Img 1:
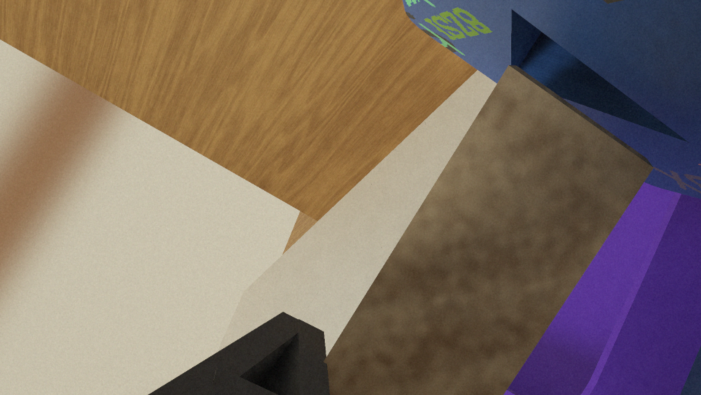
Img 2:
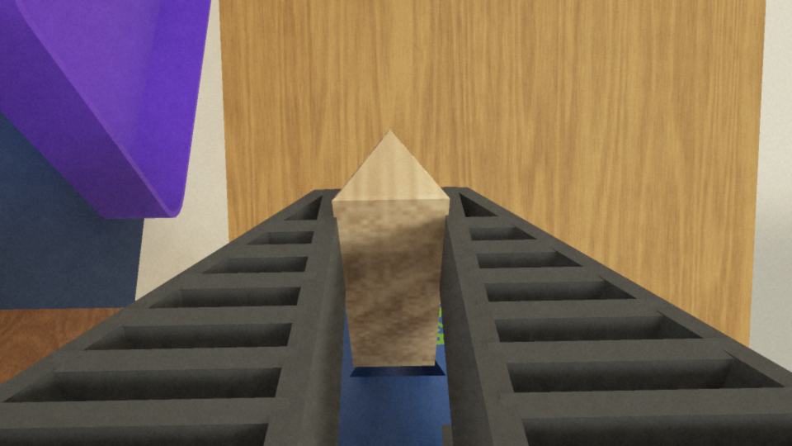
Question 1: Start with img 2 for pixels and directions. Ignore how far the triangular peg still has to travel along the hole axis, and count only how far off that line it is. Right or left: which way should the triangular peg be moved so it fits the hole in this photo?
right

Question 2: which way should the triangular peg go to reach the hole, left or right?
right
